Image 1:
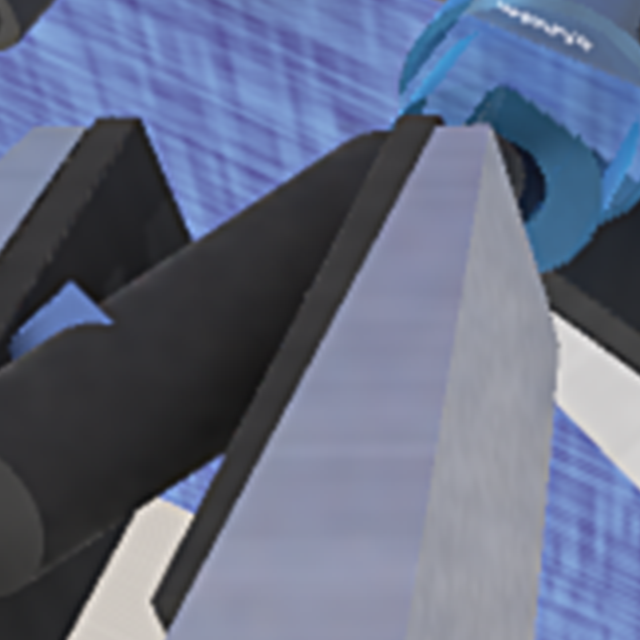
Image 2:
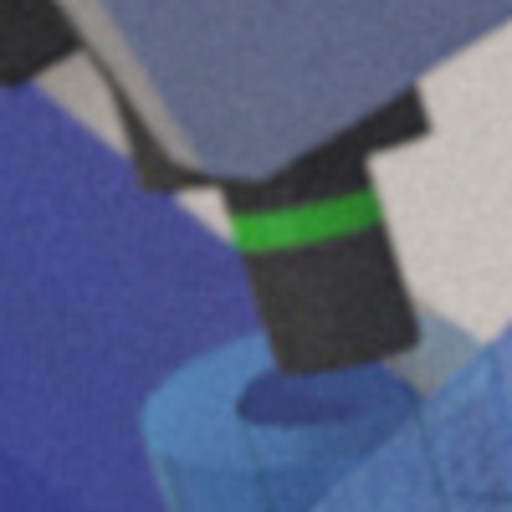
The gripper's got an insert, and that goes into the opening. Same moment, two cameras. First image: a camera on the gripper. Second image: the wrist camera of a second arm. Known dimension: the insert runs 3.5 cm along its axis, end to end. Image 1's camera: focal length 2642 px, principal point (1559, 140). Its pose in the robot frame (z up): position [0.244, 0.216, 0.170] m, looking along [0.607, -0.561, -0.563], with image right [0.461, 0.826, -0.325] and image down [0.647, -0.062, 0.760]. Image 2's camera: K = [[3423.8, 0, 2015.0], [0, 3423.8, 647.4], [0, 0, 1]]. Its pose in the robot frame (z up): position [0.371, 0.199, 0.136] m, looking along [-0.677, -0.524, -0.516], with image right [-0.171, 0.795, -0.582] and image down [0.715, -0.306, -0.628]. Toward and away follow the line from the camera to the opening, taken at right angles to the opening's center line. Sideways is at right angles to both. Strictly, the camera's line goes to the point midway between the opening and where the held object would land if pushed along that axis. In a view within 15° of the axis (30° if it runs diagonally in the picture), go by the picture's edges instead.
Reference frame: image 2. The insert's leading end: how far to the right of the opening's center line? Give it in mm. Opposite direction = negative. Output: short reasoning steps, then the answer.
Tip at (351, 356), opening at (321, 388)
Gap along the axis ≈ 0.6 mm
Pushed straight in, it lands at (357, 374)
Its miss has a component of 38.3 px right
Scale that way ≈ 34.08 px/mm
Offset = 38.3 / 34.08 = 1.1 mm
Final answer: +1.1
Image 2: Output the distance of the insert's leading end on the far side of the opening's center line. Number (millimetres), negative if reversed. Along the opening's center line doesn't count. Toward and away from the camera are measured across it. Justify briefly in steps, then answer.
Image 2: tip at (351, 356), opening at (321, 388)
Image 1: tip at (483, 167), opening at (491, 183)
Let g be the gap along the axis, d the offset away from image 2's camera, and s the offset to the right in image 2
s ≈ 1.1 mm
In image 2 it looks 0.8 mm out along the axis: 0.9 g + 0.43 d = 0.8
In image 1 it looks -0.7 mm across the axis (right is positive): -0.96 d - 0.27 s = -0.7
Solving: g = 0.7 mm, d = 0.4 mm
Final answer: +0.4
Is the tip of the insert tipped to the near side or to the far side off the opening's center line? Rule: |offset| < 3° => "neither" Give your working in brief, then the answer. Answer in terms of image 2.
If it were straight, the insert would be seen about 65° from end-on
It's seen about 80° from end-on
Its rear end leans 80 - 65 = 15° to the far side, so its tip points to the near side
Final answer: Near side
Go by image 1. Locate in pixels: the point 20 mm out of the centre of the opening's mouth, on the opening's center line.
(353, 397)
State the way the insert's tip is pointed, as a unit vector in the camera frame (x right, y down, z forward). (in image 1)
[0.17, -0.35, 0.92]
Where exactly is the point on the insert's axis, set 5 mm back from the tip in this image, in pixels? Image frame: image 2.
(303, 205)
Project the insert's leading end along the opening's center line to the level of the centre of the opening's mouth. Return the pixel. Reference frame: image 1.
(487, 161)
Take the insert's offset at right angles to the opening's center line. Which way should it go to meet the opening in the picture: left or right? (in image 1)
Right
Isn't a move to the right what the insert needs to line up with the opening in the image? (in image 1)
Yes
